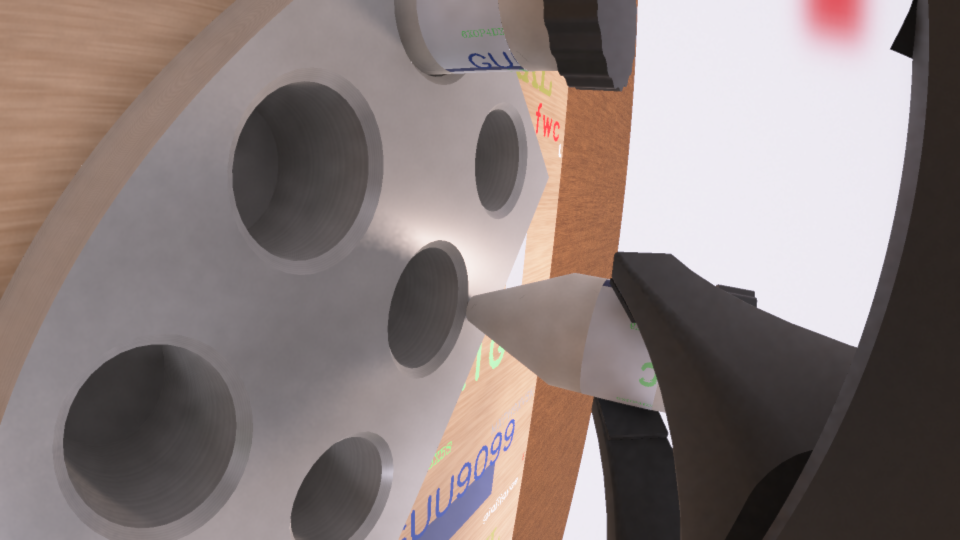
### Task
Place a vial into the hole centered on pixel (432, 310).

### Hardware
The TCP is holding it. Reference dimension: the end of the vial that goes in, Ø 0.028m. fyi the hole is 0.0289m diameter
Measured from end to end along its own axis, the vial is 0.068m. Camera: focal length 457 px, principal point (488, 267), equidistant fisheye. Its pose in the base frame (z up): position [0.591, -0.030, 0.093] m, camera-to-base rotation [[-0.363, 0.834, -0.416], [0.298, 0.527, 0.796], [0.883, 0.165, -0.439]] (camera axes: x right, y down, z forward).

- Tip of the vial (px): (472, 308)
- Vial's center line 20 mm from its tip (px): (544, 325)
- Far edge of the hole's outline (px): (461, 316)
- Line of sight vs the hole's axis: 58°
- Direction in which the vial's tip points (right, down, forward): [-0.90, -0.17, 0.40]
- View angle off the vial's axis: 65°
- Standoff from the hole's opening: 1.3 mm
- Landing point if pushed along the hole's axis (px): (468, 307)
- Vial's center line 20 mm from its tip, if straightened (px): (543, 324)

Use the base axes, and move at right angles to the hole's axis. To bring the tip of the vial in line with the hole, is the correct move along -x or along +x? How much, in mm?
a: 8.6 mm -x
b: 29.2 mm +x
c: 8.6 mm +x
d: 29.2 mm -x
c

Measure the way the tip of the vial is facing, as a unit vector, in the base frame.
[0.02, -0.04, -1.00]

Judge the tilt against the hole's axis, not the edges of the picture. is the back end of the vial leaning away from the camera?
yes

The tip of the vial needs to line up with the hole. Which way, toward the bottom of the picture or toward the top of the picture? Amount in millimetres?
2.8 mm down

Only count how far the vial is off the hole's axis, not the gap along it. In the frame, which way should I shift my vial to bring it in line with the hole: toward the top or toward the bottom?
bottom

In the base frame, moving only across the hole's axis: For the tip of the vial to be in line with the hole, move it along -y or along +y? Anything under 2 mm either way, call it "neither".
-y

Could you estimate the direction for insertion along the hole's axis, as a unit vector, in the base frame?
[0.00, 0.00, -1.00]

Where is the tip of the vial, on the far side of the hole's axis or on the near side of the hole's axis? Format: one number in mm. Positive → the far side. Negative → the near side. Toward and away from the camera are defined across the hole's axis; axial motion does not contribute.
16.8
